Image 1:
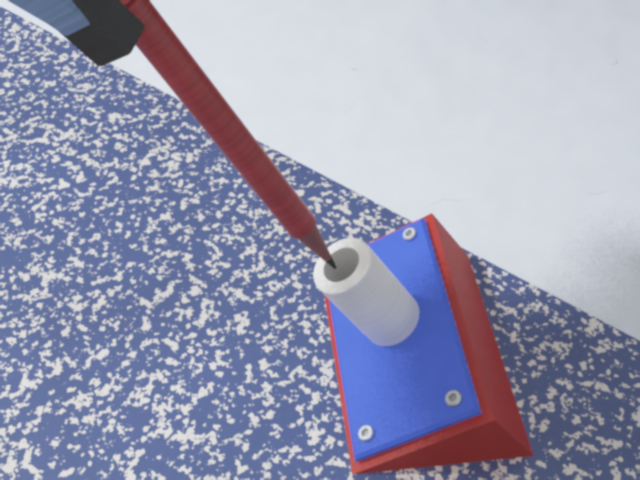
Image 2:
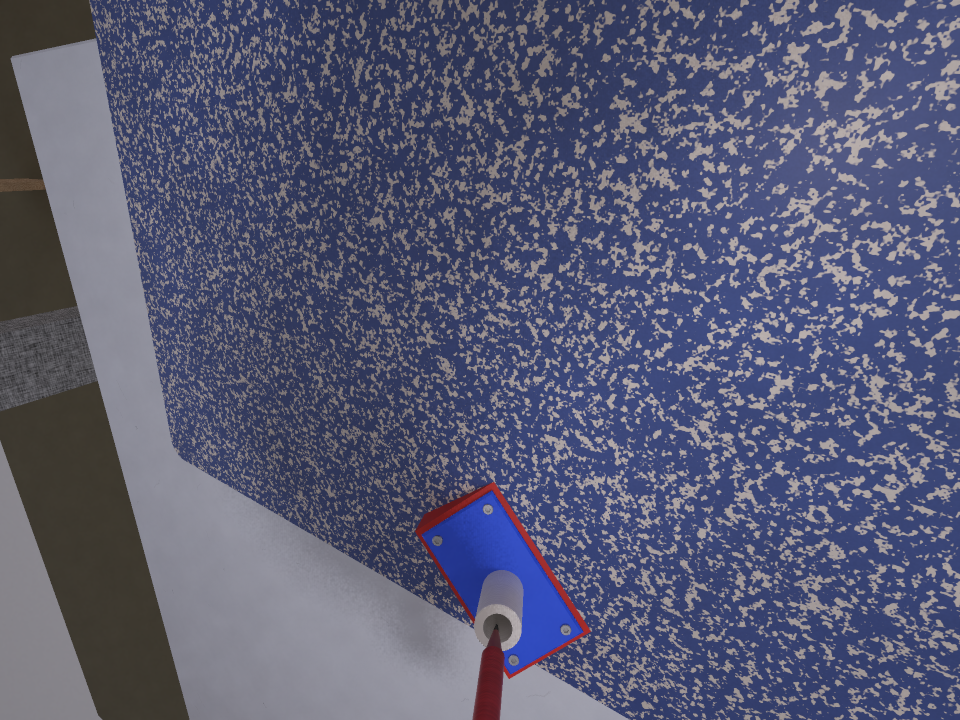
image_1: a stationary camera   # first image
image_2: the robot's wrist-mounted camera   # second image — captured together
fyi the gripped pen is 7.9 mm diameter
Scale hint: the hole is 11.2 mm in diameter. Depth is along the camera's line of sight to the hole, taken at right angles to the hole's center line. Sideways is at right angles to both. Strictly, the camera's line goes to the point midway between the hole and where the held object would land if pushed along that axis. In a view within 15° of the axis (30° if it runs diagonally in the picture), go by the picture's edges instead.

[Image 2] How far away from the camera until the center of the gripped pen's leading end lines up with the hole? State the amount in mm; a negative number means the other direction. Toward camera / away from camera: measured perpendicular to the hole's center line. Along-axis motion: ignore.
2
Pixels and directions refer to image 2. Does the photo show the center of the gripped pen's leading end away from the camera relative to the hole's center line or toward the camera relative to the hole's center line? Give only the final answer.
toward
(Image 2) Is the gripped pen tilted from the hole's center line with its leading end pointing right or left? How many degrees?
left, 1°
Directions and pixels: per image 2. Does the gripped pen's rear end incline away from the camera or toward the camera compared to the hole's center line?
away
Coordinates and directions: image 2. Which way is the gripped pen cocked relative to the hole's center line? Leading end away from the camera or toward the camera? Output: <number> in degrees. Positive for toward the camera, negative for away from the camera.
5
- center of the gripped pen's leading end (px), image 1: (335, 267)
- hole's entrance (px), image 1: (341, 264)
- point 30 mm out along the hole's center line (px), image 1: (282, 200)
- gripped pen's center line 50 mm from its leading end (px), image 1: (234, 139)
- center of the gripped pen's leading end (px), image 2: (496, 625)
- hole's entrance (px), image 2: (497, 628)
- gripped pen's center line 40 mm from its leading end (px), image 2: (487, 705)
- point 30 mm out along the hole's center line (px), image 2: (491, 677)
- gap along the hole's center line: 2 mm
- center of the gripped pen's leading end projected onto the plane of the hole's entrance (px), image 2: (497, 622)
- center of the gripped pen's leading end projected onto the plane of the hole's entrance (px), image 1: (338, 271)
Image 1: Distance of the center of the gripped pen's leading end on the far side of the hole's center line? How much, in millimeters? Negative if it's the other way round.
-1
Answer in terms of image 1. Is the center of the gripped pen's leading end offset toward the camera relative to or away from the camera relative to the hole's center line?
toward
